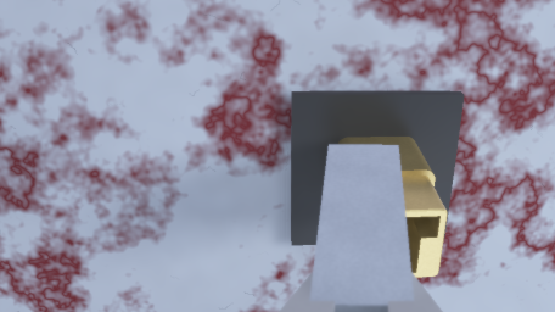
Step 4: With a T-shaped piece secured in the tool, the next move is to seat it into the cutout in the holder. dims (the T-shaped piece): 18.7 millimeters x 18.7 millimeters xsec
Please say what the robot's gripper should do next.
Swing the T-shaped piece's tail end 9 degrees to the right and 4 degrees away from the viewer, pivoting on its tip. Twist it 3 degrees clockwise, as seen from its tail end. Move the T-shaped piece 4 mm to the right and 34 mm away from the viewer. Then slide it straight in.
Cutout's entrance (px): (404, 246)
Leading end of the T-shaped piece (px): (363, 175)
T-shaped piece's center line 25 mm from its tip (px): (363, 223)
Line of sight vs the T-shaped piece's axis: 27 degrees
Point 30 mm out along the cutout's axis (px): (427, 305)
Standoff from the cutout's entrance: 9 mm
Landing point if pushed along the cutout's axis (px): (358, 162)
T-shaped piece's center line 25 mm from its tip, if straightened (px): (380, 223)
